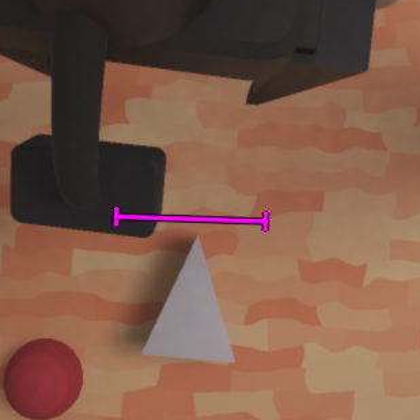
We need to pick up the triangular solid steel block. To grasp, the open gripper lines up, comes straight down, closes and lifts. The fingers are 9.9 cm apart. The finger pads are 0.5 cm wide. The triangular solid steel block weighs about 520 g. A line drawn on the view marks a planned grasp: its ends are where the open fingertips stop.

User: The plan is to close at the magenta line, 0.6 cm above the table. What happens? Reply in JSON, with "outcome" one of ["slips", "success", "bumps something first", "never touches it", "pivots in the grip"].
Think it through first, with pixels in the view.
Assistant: Open fingertips: [116, 216] and [265, 221]
Way in: clear.
Between the pads: nothing. They close 0.8 cm to the side of it.
Answer: {"outcome": "never touches it"}
